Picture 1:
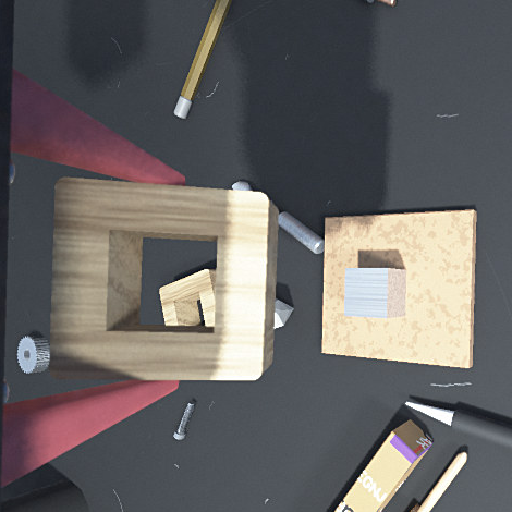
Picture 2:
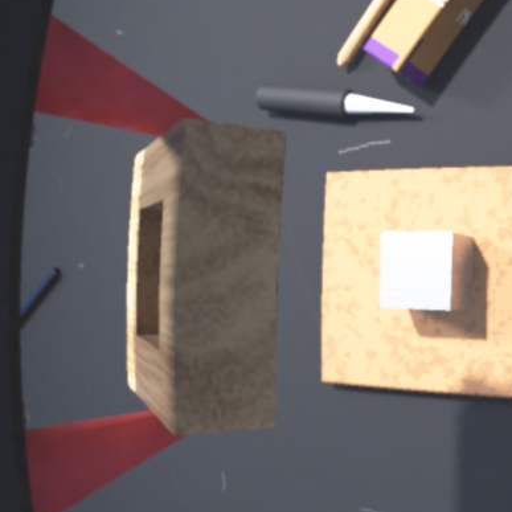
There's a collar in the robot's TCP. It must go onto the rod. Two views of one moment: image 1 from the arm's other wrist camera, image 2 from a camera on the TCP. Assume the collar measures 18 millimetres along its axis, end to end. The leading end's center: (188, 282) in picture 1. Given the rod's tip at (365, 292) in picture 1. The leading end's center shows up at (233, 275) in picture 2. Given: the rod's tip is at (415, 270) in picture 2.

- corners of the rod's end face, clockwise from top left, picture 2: (382, 232), (451, 232), (449, 310), (380, 307)
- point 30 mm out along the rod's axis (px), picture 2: (374, 268)
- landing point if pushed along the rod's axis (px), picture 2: (421, 279)

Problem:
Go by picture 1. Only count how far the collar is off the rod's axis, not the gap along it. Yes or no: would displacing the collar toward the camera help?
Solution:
Yes

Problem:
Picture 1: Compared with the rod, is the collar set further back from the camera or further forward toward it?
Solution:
Further back

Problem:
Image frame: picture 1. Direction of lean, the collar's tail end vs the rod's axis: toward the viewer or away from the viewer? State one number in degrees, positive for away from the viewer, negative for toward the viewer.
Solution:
-34

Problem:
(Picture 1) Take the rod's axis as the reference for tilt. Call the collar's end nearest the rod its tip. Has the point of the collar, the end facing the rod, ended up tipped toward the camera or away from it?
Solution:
Away from it
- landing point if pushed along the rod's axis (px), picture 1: (361, 286)
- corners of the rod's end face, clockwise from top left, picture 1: (345, 267), (387, 267), (386, 318), (344, 315)

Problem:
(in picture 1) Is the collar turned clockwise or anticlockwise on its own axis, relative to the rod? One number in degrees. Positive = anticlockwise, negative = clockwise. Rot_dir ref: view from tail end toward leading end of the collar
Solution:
-1
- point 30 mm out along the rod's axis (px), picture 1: (330, 292)
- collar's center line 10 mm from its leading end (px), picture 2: (187, 274)

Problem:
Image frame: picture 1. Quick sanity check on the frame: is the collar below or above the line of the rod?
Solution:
Above
